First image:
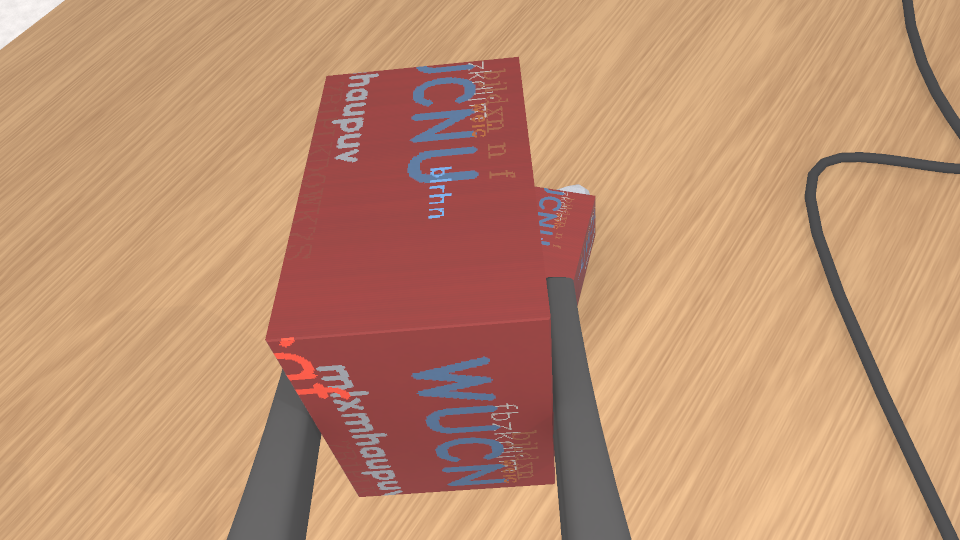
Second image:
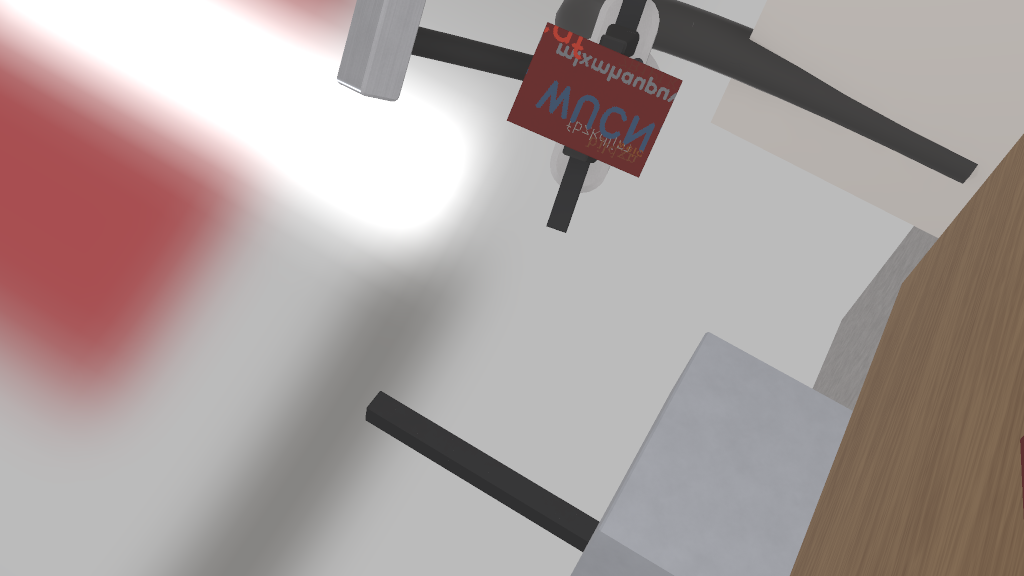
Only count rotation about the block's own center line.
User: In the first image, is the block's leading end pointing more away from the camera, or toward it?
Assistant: away

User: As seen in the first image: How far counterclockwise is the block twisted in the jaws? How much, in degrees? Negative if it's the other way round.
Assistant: 5

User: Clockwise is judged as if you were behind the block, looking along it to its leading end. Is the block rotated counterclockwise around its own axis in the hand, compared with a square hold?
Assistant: yes

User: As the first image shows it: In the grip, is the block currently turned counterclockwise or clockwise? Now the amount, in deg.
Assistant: counterclockwise, 5°

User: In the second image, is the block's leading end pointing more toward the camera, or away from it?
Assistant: toward
